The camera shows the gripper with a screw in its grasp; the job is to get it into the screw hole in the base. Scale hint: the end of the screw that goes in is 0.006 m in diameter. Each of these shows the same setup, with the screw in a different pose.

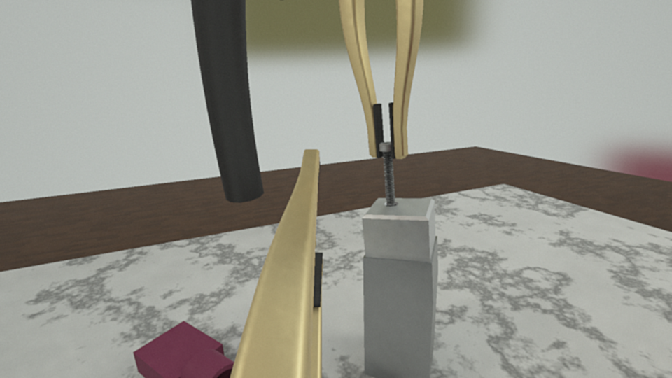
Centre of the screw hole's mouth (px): (391, 203)
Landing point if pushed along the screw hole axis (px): (390, 204)
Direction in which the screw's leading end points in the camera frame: [0.10, 0.96, 0.26]

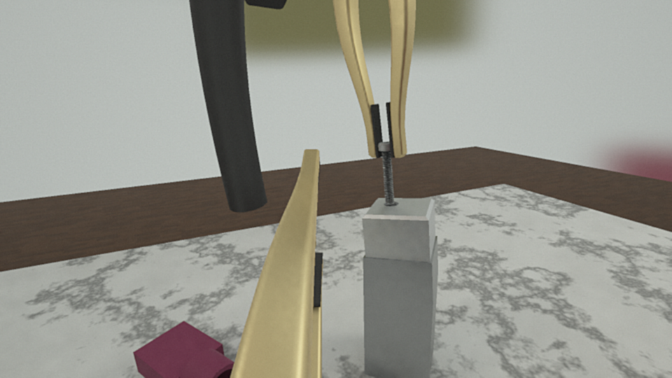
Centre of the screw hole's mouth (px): (391, 203)
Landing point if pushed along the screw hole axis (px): (389, 203)
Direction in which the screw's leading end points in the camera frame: [0.11, 0.96, 0.26]

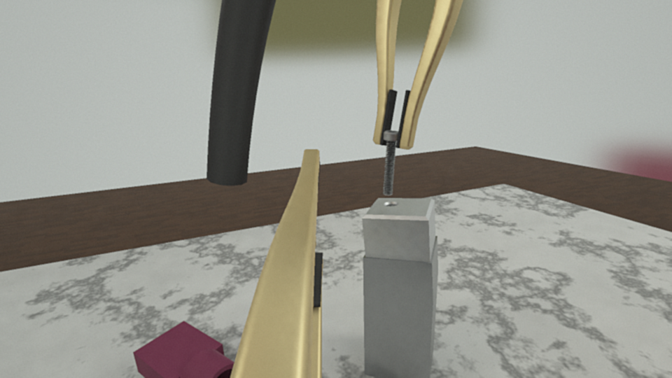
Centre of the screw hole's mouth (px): (391, 203)
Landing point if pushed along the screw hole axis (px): (388, 205)
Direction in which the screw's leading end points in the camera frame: [-0.01, 0.93, 0.36]

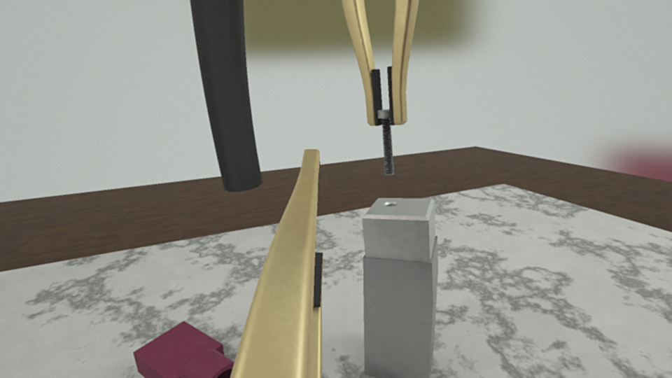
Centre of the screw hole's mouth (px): (391, 203)
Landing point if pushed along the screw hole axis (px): (391, 203)
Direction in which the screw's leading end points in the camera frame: [0.10, 0.96, 0.26]

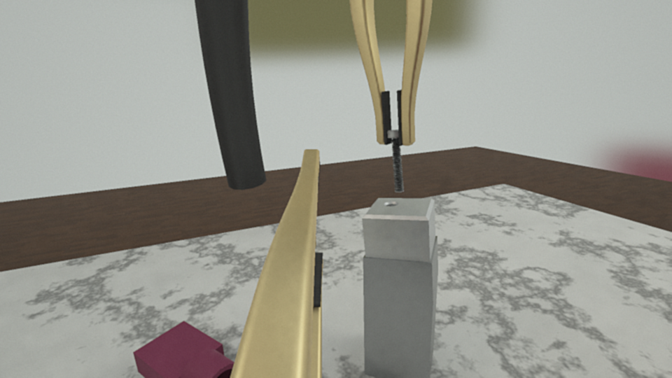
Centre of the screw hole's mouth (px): (391, 203)
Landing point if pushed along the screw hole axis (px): (399, 201)
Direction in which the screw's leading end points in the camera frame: [0.11, 0.98, 0.19]

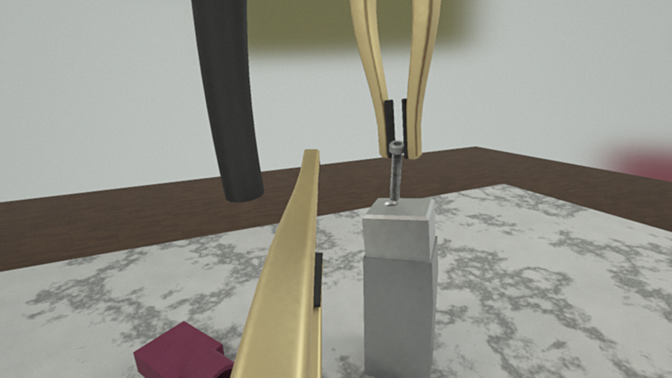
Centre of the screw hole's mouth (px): (391, 203)
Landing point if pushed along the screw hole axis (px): (394, 204)
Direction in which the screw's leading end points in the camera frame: [0.06, 0.81, 0.58]

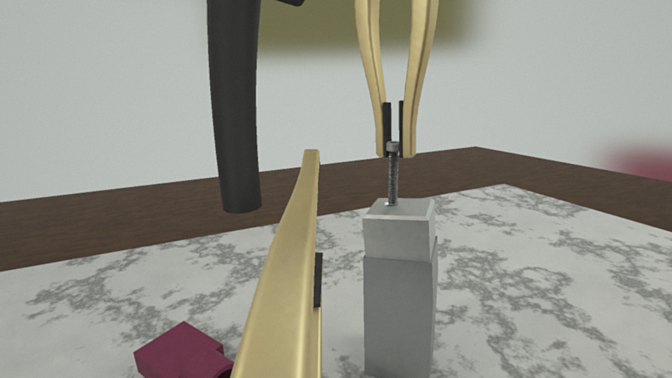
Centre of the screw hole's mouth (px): (391, 203)
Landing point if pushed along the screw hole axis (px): (392, 204)
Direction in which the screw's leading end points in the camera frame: [0.03, 0.94, 0.33]

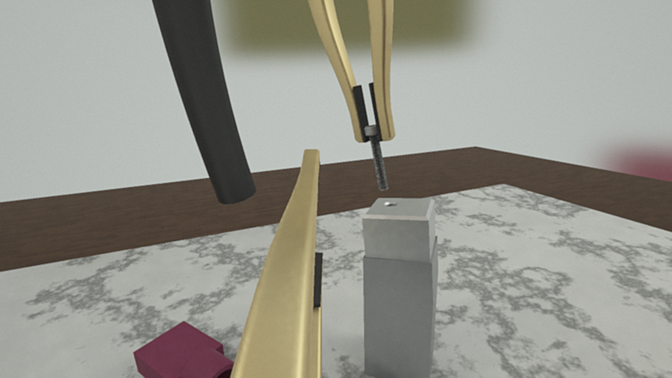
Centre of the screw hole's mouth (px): (391, 203)
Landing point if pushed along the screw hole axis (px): (384, 207)
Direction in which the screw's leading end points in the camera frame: [0.22, 0.93, 0.30]
